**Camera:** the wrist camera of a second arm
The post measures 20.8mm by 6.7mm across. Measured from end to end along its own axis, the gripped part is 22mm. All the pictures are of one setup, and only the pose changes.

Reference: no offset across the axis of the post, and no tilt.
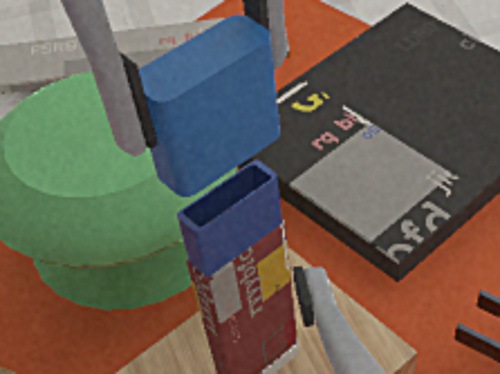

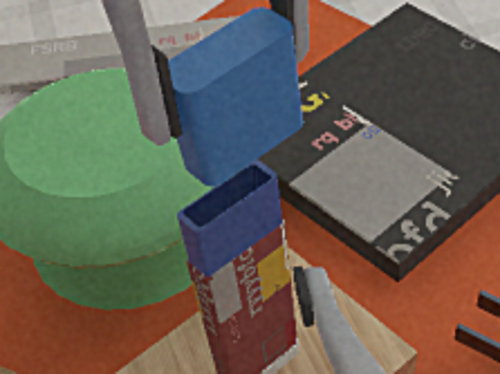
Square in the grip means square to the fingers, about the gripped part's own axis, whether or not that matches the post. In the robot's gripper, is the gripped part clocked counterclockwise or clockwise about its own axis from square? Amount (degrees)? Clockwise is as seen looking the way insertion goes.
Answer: 0 degrees
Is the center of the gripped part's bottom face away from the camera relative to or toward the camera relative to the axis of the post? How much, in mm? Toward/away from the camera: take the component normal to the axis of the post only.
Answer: Away, 4 mm
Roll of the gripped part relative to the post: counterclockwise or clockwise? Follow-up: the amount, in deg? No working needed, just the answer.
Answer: 0 degrees
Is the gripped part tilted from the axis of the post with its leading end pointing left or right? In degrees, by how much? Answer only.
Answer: Right, 2 degrees
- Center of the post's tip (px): [227, 194]

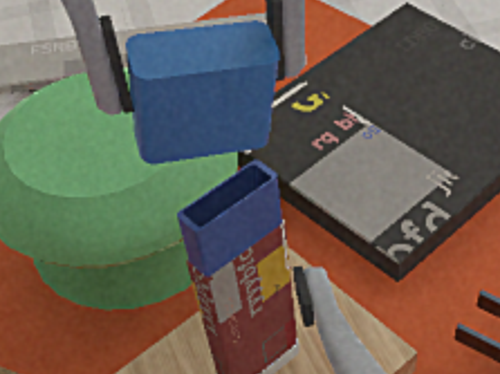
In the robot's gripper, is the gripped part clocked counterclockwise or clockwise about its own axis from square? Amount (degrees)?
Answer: 0 degrees
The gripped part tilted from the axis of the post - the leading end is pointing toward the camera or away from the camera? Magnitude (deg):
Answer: Away, 9 degrees
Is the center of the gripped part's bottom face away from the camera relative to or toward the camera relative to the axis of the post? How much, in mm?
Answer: Away, 4 mm
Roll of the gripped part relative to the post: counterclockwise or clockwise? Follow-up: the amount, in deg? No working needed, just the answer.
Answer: Clockwise, 26 degrees
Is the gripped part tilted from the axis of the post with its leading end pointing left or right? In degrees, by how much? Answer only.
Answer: Left, 8 degrees
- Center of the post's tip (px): [227, 194]
